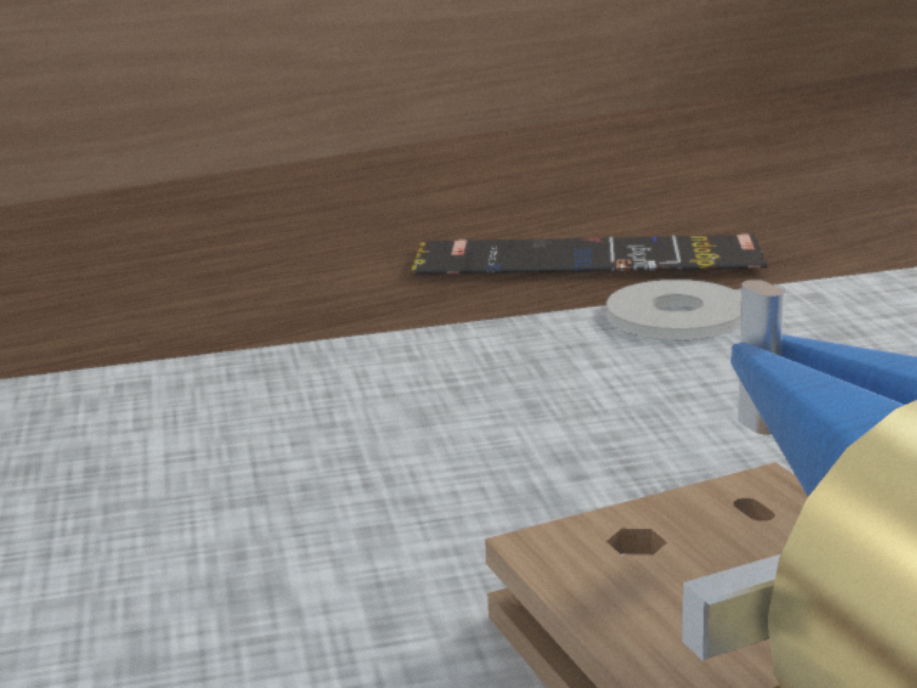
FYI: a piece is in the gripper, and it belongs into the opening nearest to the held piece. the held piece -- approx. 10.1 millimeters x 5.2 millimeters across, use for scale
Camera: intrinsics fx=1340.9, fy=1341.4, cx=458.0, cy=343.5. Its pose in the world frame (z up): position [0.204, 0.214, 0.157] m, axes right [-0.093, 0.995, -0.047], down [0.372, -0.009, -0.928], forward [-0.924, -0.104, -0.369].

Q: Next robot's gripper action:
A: It's lined up and straight, so push it straight in.
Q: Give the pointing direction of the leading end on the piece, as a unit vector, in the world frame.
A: [0.00, 0.00, -1.00]
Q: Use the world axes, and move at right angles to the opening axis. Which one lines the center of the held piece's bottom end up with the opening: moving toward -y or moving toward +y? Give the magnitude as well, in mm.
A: 0.0 mm
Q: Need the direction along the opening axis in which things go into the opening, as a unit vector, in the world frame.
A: [0.00, 0.00, -1.00]
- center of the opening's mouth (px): (753, 509)
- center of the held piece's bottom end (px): (757, 424)
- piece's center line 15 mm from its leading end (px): (760, 356)
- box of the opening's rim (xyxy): [733, 498, 774, 521]
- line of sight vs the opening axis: 61°
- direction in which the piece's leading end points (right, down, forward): [0.05, 0.93, 0.37]
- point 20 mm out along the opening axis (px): (757, 422)
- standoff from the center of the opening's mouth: 19.5 mm
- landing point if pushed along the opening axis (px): (754, 509)
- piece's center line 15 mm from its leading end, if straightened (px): (760, 356)
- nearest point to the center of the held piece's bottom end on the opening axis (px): (757, 424)
